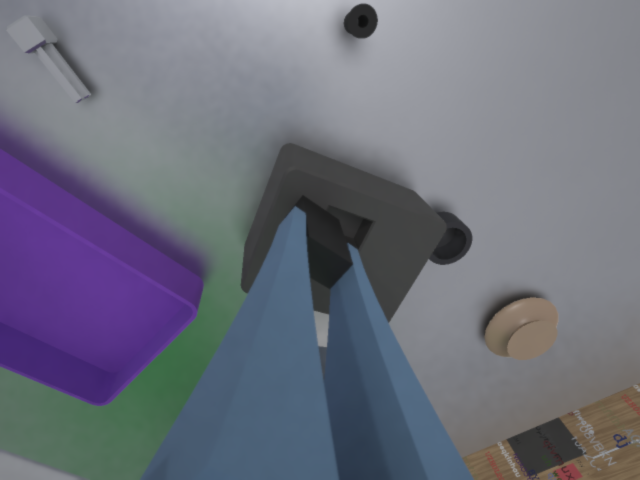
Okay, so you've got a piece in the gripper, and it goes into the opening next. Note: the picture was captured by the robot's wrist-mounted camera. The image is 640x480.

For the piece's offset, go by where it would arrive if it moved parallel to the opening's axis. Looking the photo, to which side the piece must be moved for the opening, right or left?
Right
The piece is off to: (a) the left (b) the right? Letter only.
a
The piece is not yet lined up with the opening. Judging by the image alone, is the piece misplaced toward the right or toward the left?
Toward the left
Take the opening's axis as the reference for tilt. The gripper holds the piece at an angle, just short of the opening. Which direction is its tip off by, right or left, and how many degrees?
Right, 2 degrees
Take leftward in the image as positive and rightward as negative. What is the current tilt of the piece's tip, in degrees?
-2°
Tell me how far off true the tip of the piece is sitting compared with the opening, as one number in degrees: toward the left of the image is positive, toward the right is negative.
-2°
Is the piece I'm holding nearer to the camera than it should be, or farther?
It's nearer than it should be.
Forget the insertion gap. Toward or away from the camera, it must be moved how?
Away from the camera
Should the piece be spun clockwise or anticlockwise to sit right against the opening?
anticlockwise
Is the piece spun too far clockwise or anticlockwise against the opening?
clockwise
